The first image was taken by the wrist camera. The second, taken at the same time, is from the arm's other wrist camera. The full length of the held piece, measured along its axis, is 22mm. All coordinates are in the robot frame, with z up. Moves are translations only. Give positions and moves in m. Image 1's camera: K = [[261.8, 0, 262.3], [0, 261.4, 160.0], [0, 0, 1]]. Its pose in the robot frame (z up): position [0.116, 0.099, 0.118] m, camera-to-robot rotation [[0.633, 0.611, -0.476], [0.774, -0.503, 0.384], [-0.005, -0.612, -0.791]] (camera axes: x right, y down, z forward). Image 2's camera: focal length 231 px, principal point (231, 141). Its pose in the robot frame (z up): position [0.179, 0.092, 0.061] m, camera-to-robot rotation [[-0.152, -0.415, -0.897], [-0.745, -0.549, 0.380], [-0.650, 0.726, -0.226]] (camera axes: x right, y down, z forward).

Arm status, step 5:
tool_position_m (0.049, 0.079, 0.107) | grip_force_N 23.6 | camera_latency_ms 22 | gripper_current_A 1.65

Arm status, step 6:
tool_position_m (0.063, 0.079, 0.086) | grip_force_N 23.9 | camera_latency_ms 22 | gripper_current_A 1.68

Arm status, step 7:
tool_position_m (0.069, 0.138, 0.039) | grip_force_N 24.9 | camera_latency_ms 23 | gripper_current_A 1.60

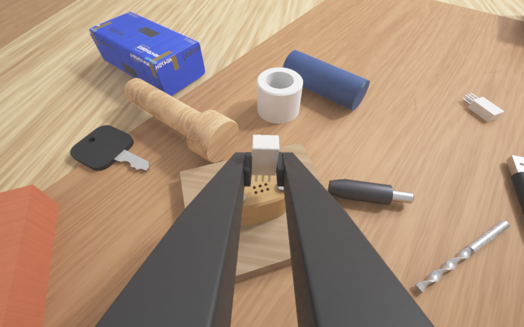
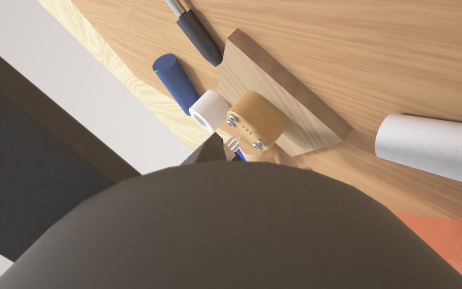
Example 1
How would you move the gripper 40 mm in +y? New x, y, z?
(0.069, 0.178, 0.039)
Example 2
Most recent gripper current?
1.60 A
